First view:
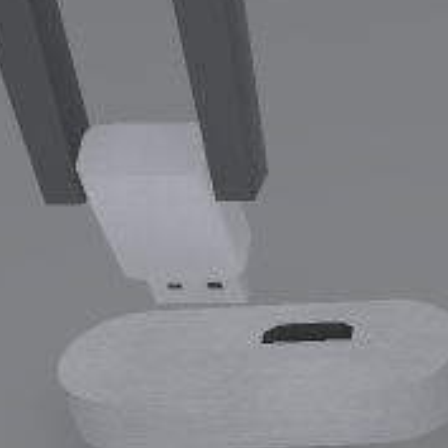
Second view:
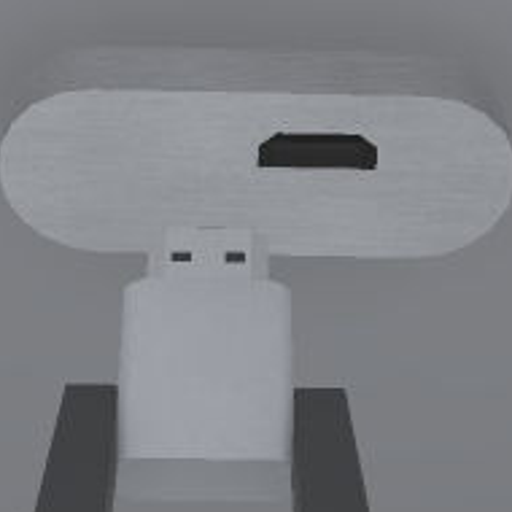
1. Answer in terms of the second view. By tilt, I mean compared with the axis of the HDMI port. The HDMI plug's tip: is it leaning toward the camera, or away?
toward
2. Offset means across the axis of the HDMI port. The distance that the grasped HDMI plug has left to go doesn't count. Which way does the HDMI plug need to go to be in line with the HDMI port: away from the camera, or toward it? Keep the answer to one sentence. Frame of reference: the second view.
It needs to go toward the camera.
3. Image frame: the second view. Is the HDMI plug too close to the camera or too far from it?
Too far
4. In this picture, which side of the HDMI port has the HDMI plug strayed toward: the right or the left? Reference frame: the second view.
It has strayed toward the left.
